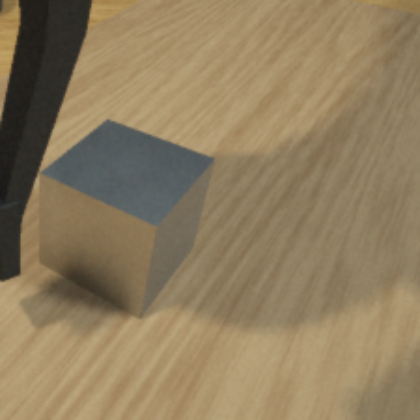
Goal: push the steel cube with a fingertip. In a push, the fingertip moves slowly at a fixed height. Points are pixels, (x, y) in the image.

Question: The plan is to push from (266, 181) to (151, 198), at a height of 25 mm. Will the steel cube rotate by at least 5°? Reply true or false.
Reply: true
